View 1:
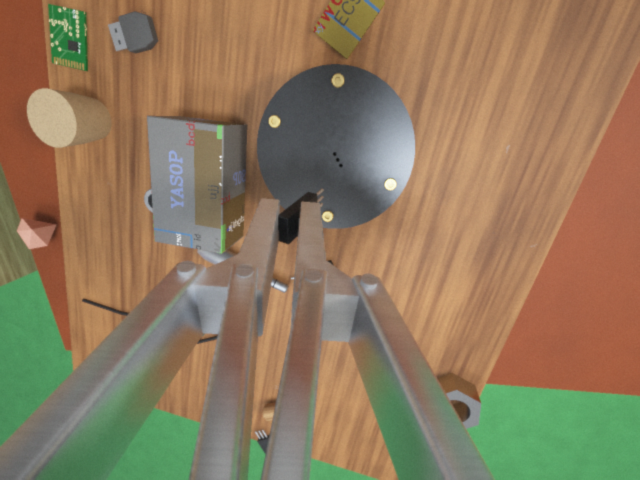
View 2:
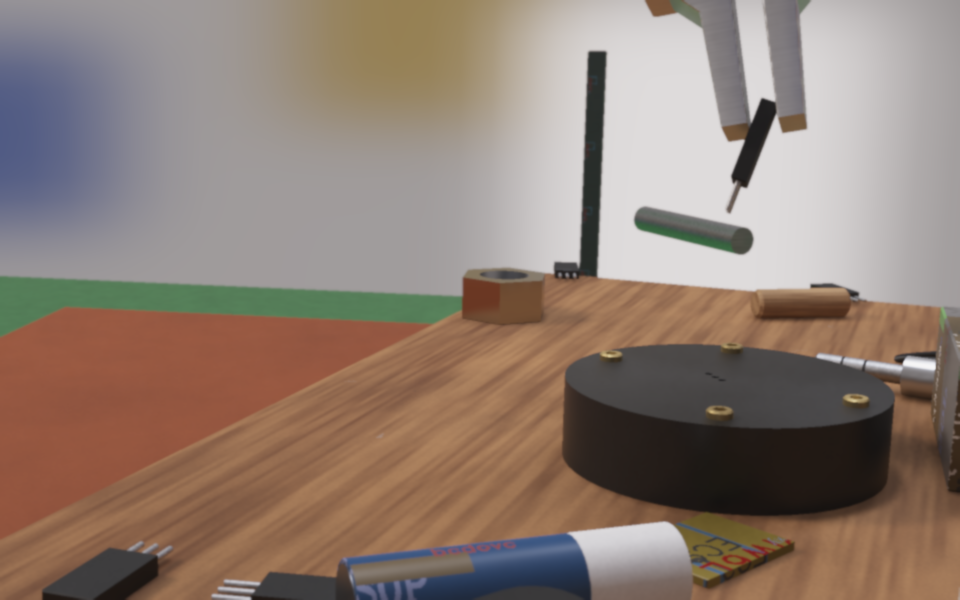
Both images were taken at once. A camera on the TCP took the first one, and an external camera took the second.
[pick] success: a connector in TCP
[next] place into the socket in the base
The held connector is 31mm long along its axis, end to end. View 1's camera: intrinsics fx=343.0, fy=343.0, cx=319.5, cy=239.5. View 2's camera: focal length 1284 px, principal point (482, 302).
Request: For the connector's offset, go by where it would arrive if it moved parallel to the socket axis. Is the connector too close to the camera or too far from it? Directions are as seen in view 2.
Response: Too far
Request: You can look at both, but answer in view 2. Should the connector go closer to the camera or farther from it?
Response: Closer
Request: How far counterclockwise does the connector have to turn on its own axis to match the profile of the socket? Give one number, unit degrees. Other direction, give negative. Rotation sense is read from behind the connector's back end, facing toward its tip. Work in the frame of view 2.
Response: 37
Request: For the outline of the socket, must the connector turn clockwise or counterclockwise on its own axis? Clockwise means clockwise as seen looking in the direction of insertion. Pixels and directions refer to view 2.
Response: Counterclockwise
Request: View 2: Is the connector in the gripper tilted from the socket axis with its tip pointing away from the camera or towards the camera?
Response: Towards
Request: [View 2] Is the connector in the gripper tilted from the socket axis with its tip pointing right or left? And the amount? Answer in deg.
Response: Left, 18°
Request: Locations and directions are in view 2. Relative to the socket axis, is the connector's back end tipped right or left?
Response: Right
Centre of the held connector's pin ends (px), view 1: (322, 197)
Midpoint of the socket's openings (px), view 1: (337, 159)
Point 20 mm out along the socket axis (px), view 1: (332, 164)
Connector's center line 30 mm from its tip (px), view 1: (284, 229)
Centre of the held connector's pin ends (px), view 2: (727, 211)
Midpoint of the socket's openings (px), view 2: (715, 376)
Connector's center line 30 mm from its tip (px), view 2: (767, 108)
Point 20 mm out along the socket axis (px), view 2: (719, 304)
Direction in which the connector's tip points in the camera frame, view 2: [-0.36, 0.93, 0.02]
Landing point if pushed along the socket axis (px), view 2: (718, 367)
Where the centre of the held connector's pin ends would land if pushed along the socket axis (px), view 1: (335, 180)
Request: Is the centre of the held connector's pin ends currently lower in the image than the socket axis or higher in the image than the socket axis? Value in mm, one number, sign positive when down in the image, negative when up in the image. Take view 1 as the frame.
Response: 11.4
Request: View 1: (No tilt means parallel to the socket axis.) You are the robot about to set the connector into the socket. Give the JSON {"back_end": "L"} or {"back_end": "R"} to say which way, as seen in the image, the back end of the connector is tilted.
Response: {"back_end": "L"}
